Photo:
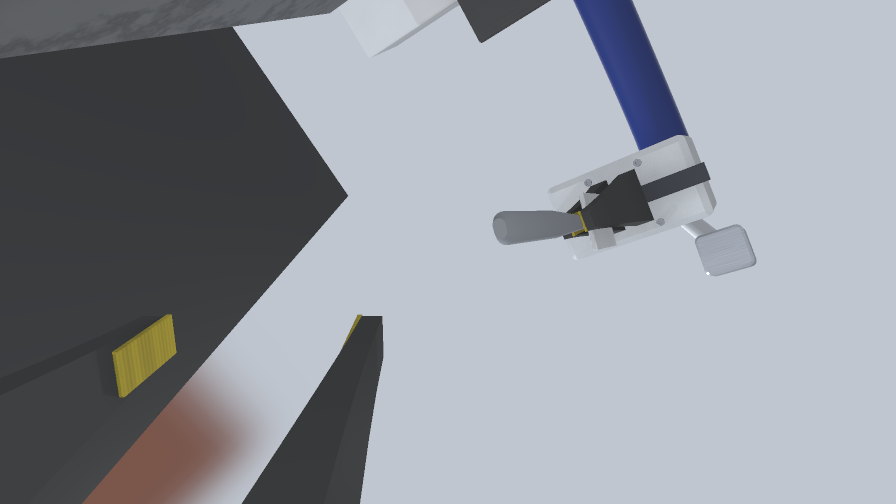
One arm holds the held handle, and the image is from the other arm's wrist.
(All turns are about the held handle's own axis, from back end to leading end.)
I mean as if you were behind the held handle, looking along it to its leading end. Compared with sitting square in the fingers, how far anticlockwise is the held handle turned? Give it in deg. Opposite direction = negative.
4.6
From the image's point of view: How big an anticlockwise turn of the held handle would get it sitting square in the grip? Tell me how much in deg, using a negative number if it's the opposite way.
4.6
